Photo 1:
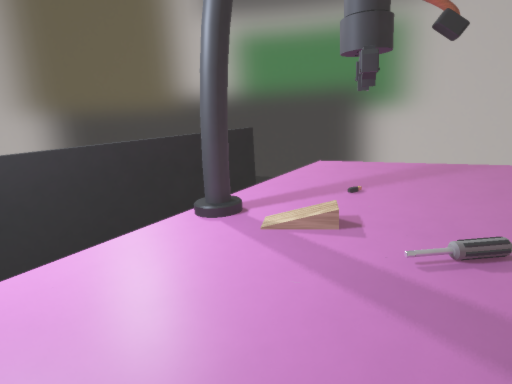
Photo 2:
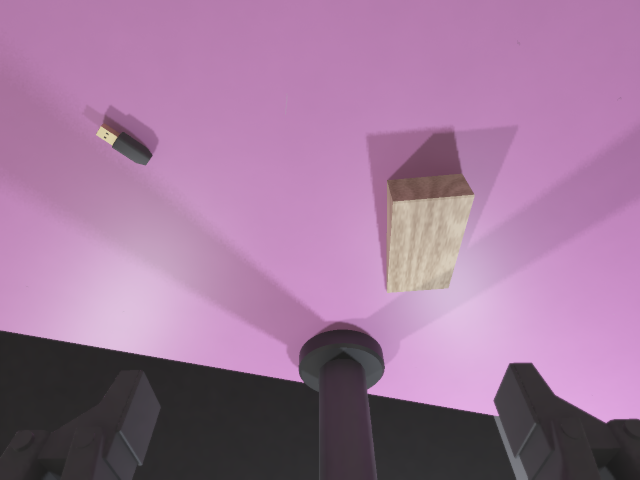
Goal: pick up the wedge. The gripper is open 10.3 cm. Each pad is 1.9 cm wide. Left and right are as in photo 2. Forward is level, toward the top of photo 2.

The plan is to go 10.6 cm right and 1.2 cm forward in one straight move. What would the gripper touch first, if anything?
Nothing
